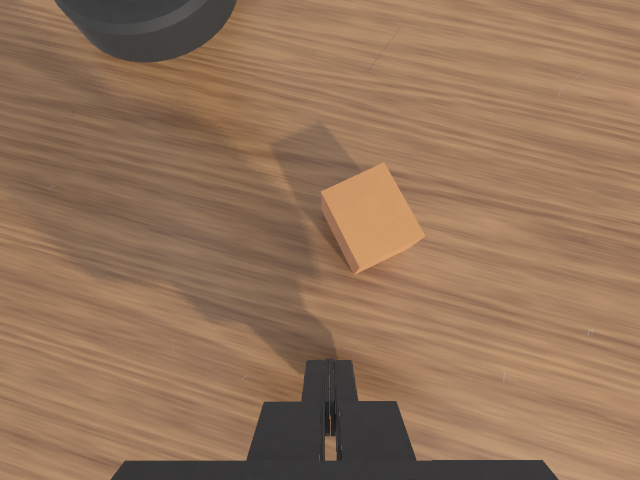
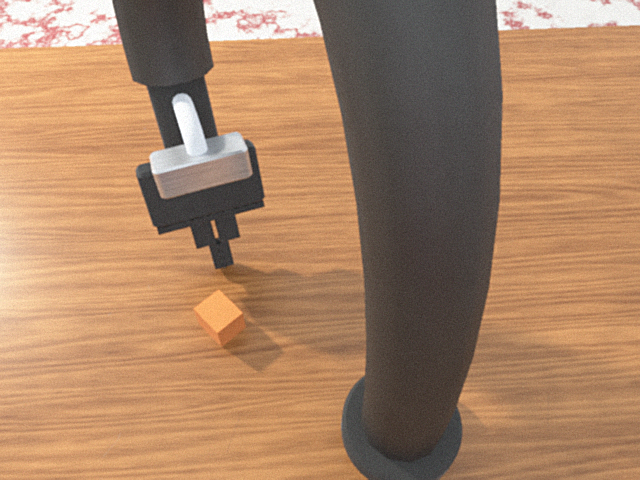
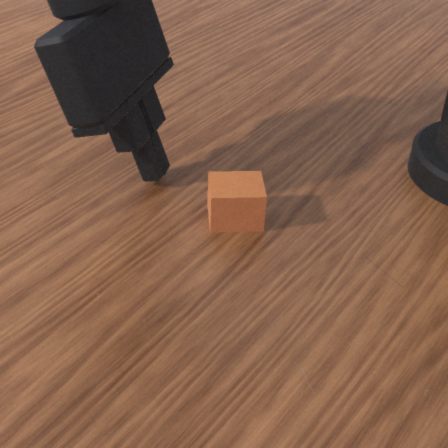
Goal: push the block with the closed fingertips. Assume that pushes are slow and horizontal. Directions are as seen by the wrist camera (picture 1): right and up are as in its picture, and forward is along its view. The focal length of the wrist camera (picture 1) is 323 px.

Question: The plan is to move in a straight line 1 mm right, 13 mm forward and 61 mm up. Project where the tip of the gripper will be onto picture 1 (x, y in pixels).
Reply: [330, 221]

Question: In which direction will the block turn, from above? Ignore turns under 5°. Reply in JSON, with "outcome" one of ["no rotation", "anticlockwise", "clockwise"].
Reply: {"outcome": "clockwise"}

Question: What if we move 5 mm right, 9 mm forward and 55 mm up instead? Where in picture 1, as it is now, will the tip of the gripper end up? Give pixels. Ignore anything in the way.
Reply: [340, 234]

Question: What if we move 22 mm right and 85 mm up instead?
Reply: [385, 158]

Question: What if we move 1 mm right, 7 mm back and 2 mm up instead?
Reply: [332, 376]

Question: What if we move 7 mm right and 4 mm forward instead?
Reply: [346, 369]

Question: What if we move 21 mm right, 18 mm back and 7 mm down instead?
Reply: [392, 416]

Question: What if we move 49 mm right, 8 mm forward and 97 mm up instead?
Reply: [444, 134]
